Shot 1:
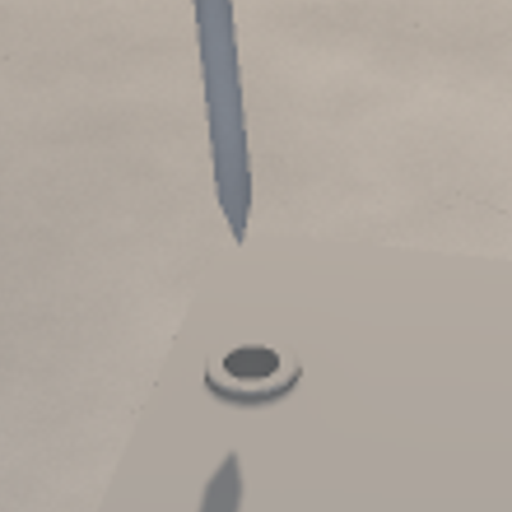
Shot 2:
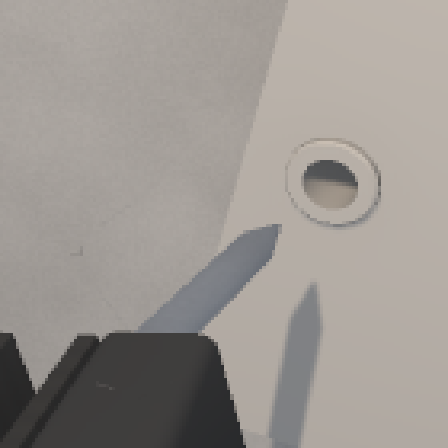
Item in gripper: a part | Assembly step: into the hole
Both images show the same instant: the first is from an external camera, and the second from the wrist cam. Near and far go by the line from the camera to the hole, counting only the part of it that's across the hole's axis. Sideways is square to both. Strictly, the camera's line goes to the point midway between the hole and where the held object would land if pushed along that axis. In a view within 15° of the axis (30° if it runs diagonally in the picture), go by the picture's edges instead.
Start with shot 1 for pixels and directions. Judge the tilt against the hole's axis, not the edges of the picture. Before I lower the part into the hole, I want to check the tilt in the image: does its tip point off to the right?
Yes

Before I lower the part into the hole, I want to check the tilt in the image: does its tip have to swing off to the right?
No

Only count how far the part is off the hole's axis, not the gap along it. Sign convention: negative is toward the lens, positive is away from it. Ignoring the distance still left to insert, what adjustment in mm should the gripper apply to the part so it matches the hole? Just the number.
-3

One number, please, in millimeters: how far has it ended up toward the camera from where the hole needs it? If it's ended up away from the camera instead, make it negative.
-3 mm

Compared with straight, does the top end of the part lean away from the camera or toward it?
away

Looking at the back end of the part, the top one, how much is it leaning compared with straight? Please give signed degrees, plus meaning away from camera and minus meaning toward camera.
+5°

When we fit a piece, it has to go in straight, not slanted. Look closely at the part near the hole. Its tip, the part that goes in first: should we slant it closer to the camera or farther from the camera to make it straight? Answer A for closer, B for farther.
B
